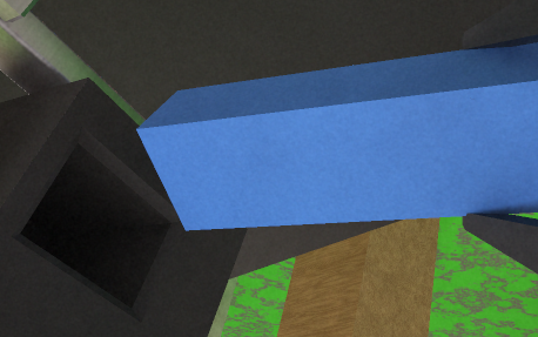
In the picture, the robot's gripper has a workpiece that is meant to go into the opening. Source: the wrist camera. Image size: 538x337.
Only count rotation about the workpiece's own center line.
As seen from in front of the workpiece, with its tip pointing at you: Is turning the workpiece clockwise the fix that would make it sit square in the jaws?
no

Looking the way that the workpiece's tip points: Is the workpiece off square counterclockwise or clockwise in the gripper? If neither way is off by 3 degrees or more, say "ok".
counterclockwise

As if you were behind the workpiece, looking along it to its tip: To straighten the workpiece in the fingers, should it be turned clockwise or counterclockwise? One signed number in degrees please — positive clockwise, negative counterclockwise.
+31

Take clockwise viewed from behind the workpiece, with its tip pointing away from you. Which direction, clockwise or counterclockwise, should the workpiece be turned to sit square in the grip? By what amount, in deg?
31 degrees clockwise
